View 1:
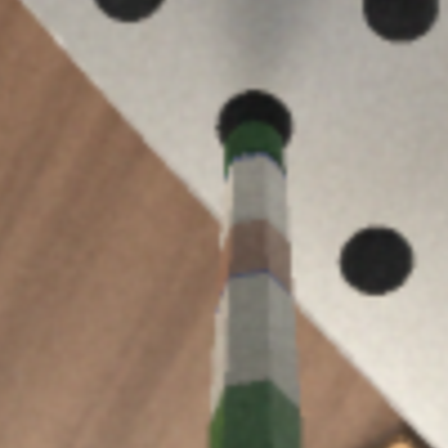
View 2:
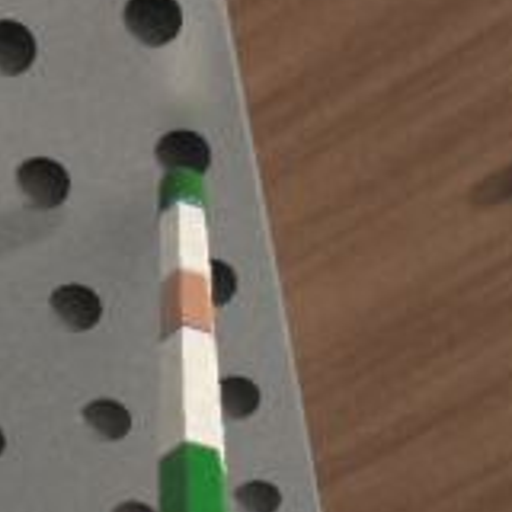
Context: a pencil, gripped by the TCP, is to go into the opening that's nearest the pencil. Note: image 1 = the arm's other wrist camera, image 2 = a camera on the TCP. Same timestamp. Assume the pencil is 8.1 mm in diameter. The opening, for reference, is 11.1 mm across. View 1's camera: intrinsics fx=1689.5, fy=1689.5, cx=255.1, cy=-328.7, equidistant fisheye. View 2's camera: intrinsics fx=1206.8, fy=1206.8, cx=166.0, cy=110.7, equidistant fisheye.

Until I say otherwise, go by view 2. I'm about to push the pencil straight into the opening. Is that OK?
Yes. It's lined up and straight, so slide it straight in.
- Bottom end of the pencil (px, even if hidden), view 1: [254, 148]
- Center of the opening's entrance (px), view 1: [254, 126]
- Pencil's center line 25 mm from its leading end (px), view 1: [254, 204]
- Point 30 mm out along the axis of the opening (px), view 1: [254, 189]
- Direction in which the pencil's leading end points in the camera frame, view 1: [0.00, 0.00, 1.00]
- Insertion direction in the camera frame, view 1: [0.00, 0.00, 1.00]
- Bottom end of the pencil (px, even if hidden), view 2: [181, 185]
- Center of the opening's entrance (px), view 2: [182, 156]
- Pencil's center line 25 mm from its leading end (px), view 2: [183, 244]
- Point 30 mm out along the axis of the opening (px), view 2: [185, 220]
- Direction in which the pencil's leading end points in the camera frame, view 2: [0.00, -0.32, 0.95]
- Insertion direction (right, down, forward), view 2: [0.00, -0.32, 0.95]
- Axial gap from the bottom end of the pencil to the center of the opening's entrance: 13.3 mm
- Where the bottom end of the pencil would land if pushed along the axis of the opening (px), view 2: [180, 159]
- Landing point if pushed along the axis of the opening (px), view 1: [254, 122]
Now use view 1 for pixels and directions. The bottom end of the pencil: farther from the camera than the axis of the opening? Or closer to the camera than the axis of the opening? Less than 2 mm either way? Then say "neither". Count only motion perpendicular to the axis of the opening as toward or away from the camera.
neither
